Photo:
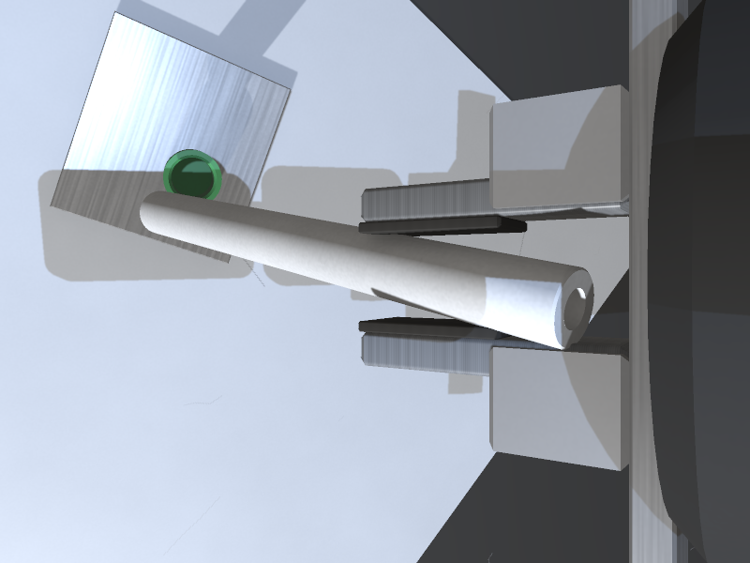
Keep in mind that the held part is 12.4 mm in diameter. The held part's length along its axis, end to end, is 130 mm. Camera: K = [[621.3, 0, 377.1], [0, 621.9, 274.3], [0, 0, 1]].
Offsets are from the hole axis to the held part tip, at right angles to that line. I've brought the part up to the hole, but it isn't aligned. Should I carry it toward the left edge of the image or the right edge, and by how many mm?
The right edge, 9.9 mm
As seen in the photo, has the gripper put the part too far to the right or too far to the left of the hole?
It has put it too far to the left.
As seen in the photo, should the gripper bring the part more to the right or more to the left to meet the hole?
It should bring it more to the right.
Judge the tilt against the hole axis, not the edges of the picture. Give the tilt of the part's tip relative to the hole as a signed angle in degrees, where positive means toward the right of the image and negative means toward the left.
-26.6°
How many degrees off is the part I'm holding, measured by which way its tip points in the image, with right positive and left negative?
-26.6°
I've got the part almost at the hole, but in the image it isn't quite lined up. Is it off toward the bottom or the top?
bottom
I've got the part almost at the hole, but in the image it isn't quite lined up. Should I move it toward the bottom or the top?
top
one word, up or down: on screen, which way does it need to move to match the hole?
up
